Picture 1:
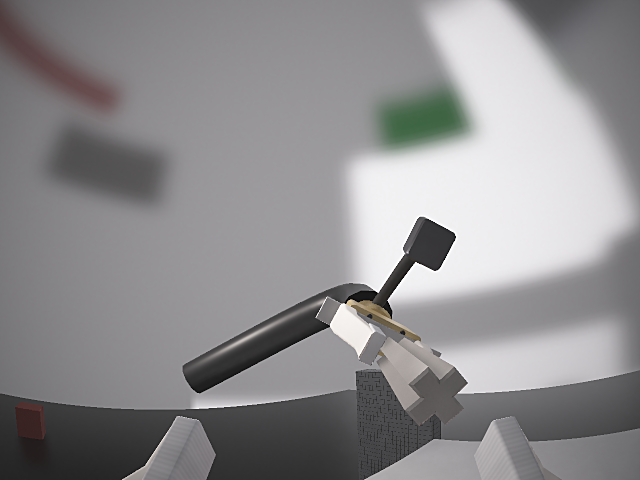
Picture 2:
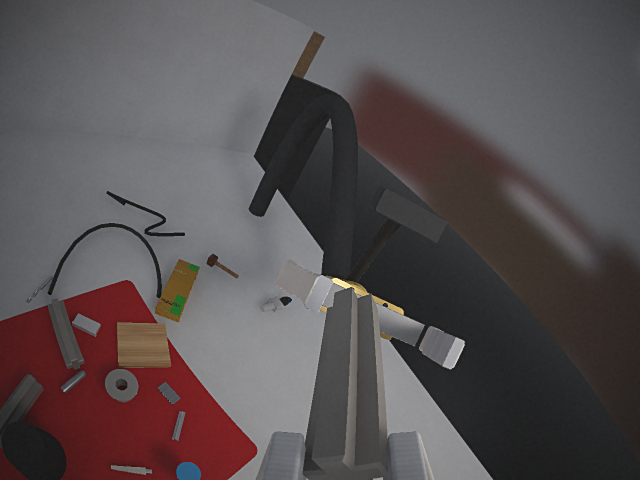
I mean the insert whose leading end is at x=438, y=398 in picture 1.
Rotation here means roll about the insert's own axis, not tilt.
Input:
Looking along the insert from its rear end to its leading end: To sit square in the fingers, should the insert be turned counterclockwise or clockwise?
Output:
clockwise
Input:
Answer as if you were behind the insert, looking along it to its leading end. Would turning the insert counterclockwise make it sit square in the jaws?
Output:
no
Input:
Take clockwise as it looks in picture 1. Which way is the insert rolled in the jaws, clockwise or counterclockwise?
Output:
clockwise
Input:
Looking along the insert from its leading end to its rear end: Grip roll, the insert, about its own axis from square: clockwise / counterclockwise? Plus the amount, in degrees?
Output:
clockwise, 22 degrees
